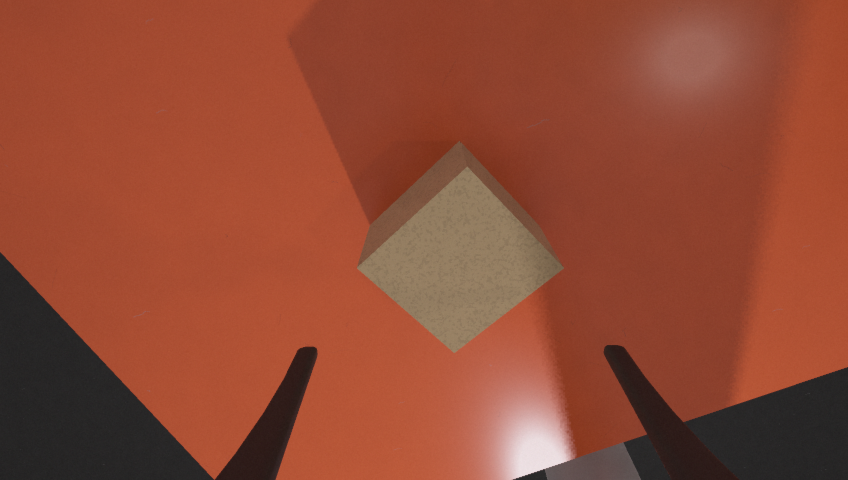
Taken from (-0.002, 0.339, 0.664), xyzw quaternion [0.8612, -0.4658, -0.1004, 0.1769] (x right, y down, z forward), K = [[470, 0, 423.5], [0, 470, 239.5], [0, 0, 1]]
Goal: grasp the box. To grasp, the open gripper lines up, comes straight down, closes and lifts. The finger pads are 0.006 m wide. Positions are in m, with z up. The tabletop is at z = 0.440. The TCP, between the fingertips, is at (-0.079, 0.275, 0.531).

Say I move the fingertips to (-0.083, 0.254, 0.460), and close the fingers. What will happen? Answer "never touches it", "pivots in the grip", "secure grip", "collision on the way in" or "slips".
slips

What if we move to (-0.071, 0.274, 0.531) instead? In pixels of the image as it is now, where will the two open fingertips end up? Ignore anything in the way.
(332, 337) and (622, 335)

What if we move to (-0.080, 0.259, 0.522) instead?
(359, 357) and (626, 355)

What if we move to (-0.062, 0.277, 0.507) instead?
(349, 278) and (609, 276)

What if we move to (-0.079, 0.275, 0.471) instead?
(345, 270) and (558, 269)

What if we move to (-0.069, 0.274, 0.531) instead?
(334, 333) and (626, 331)

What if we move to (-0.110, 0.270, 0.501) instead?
(309, 363) and (538, 361)

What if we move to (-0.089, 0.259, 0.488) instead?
(361, 323) and (583, 321)

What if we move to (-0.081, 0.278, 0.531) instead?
(307, 351) and (594, 349)
